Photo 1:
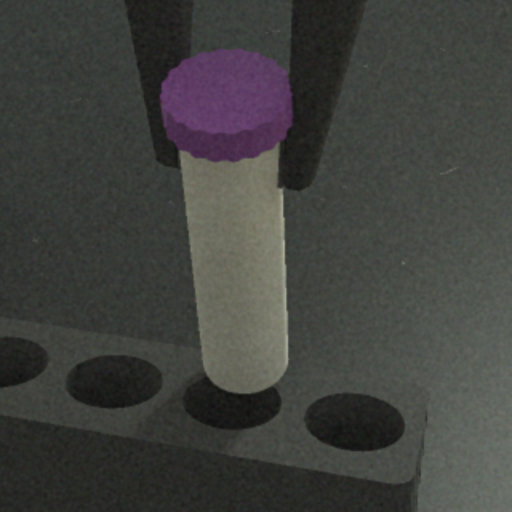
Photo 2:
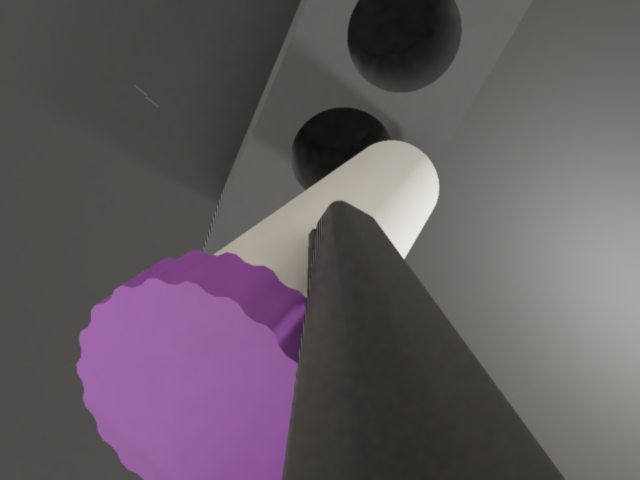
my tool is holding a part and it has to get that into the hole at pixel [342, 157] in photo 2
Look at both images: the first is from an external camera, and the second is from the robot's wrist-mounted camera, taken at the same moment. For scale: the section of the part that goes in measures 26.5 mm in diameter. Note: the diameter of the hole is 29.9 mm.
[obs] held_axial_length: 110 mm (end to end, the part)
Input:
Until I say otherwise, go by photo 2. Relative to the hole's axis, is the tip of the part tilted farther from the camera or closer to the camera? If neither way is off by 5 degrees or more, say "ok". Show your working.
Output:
Tip at (393, 185)
50 mm back along its center line: (340, 242)
If it were straight, that would be at (420, 280)
The difference has a component of 44.2 px closer to the camera
At about 3.99 px/mm, that's 44.2 / 3.99 = 11.1 mm
Its back end leans asin(11.1 / 50) = 13° that way, so its tip points farther from the camera
Answer: farther
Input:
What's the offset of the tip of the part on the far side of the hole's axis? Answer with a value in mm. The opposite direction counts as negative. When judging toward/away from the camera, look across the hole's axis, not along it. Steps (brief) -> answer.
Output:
Photo 2: tip at (393, 185), hole at (342, 157)
Photo 1: tip at (245, 360), hole at (232, 400)
Let g be the gap along the axis, d the offset away from photo 2's camera, and s the offset to the right in photo 2
s ≈ 12.8 mm
In photo 2 it looks 9.5 mm out along the axis: 0.36 g + 0.93 d - 0.1 s = 9.5
In photo 1 it looks 12.4 mm out along the axis: 0.84 g + 0.23 d + 0.5 s = 12.4
Solving: g = 4.4 mm, d = 9.9 mm
Answer: 9.9
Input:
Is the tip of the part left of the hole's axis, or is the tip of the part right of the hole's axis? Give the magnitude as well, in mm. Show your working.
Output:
Tip at (393, 185), hole at (342, 157)
Gap along the axis ≈ 4.6 mm
Pushed straight in, it lands at (391, 179)
Its miss has a component of 43.8 px right
Scale that way ≈ 3.43 px/mm
Offset = 43.8 / 3.43 = 12.8 mm
Answer: 12.8 mm right
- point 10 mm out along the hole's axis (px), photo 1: (233, 371)
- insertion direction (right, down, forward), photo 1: [-0.06, 0.93, 0.37]
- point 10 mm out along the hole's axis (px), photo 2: (343, 171)
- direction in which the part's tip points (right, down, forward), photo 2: [0.33, -0.32, 0.89]
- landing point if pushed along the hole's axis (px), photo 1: (245, 372)
